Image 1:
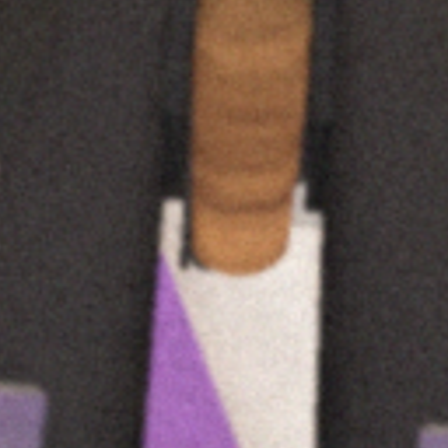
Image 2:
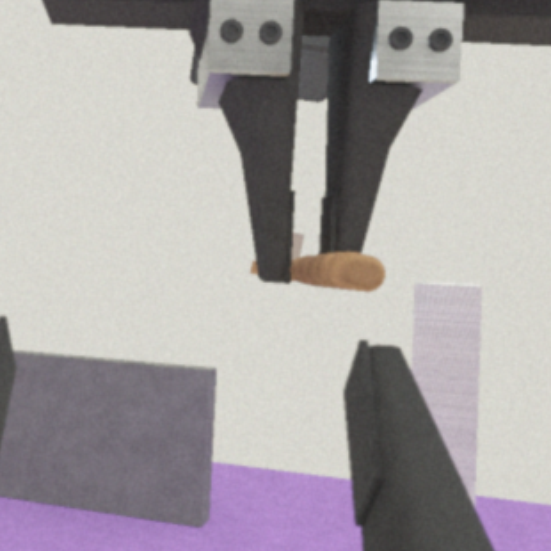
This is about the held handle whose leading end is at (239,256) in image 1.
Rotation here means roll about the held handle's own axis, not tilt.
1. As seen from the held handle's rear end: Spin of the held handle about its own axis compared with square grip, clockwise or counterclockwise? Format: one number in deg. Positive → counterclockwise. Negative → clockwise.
8

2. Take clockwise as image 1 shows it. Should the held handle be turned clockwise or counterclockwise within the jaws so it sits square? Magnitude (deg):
8° clockwise

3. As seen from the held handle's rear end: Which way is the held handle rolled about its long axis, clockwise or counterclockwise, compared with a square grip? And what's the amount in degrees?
8° counterclockwise

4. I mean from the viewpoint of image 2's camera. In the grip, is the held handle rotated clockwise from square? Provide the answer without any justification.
yes
